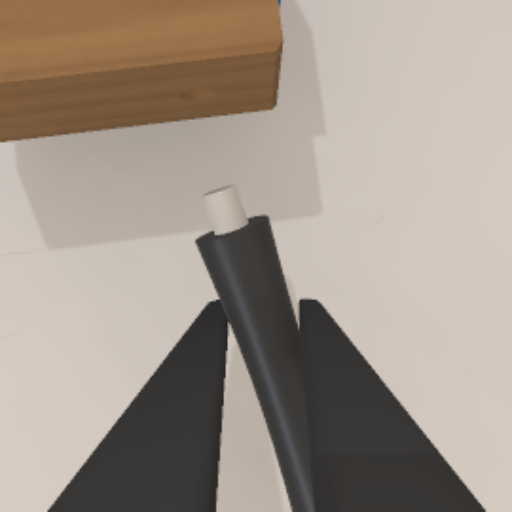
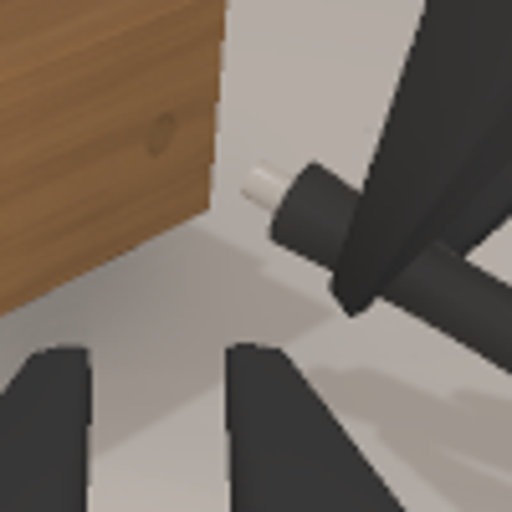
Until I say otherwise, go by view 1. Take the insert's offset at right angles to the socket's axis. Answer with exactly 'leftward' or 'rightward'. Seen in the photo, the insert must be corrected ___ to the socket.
leftward
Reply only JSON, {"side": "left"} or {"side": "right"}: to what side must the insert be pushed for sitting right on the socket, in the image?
{"side": "left"}
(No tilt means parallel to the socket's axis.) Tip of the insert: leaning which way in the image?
Left
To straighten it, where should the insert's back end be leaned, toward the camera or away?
It should be leaned toward the camera.
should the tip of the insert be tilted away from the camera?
yes
